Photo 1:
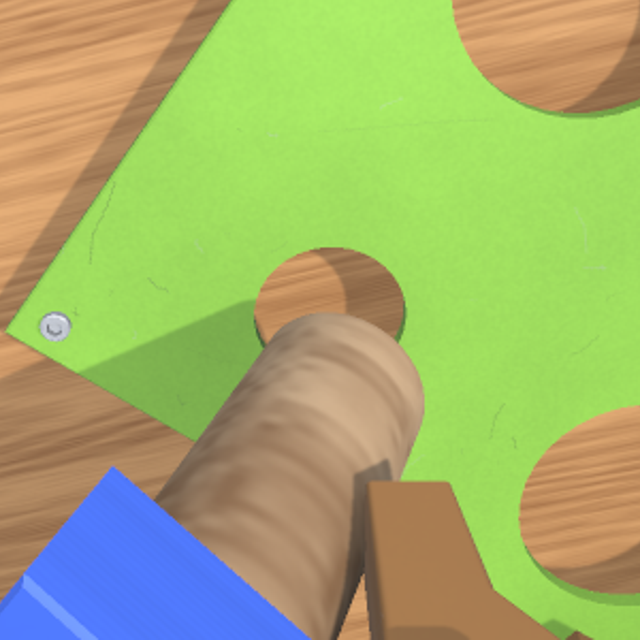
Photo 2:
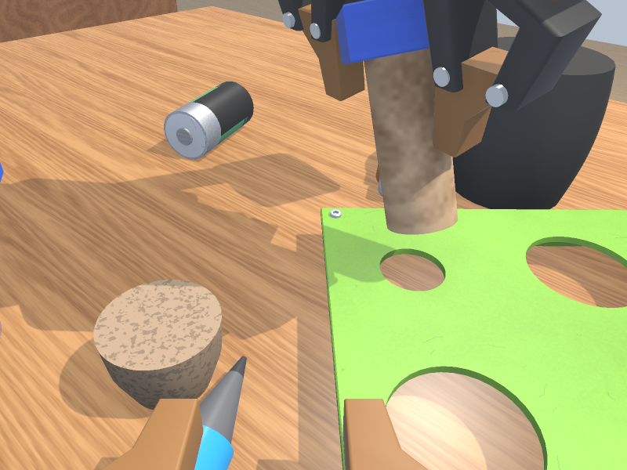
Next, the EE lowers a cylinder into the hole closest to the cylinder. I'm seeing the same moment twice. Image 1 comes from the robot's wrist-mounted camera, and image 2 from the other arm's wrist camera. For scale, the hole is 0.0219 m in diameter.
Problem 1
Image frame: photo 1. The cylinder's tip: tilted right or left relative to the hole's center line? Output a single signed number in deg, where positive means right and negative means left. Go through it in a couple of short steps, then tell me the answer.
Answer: Tip at (340, 390)
30 mm back along its center line: (255, 544)
If it were straight, that would be at (363, 558)
The difference has a component of 106.0 px left
At about 10.04 px/mm, that's 106.0 / 10.04 = 10.6 mm
Its tail end leans asin(10.6 / 30) = 21° that way, so its tip points right
=> 21

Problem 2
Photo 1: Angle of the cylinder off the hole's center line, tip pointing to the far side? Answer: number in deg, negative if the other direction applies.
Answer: 3

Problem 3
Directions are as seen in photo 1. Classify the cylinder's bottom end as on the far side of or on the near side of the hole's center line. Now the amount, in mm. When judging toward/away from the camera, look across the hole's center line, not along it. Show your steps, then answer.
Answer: Photo 1: tip at (340, 390), hole at (330, 316)
Photo 2: tip at (421, 221), hole at (412, 268)
Let g be the gap along the axis, d the offset away from photo 1's camera, and s the offset to the right in photo 1
s ≈ 0.0 mm
In photo 1 it looks 9.2 mm out along the axis: 0.48 g + 0.88 d = 9.2
In photo 2 it looks 14.8 mm out along the axis: 0.78 g - 0.55 d - 0.3 s = 14.8
Solving: g = 19.0 mm, d = 0.1 mm
=> 0.1 mm to the far side
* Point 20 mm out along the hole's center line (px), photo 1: (340, 394)
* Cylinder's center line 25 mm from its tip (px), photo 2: (412, 141)
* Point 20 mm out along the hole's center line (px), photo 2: (422, 219)
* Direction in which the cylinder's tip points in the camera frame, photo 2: [0.18, 0.93, 0.32]
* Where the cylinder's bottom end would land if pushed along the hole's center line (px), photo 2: (412, 268)
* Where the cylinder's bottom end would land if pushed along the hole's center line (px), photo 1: (329, 316)
